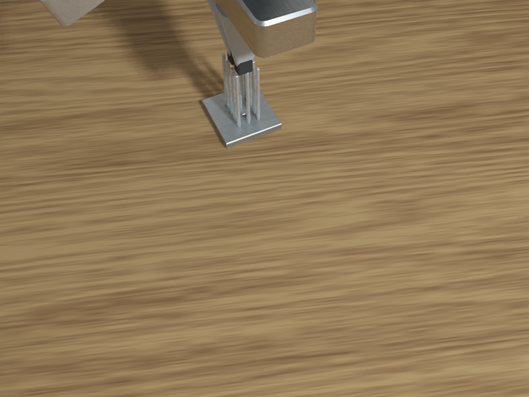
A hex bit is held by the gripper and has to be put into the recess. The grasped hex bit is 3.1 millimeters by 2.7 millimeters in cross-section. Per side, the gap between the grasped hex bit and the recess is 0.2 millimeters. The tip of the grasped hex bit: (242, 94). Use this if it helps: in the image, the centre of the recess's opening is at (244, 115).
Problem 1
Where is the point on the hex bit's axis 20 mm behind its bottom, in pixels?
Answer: (240, 77)

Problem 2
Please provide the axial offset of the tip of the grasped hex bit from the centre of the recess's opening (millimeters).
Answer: 26.1 mm

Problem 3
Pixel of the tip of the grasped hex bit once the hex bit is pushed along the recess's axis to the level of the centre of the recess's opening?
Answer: (243, 115)

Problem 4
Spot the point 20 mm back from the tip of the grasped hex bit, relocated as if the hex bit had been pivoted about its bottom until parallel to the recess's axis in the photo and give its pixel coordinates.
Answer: (241, 76)

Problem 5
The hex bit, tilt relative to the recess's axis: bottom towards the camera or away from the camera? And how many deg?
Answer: 0°

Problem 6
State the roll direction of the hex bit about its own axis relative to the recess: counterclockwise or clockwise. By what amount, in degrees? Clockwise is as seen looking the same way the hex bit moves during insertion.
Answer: Hard to tell from this view: somewhere between 15° clockwise and 68° counterclockwise. A closer look or another angle would help.
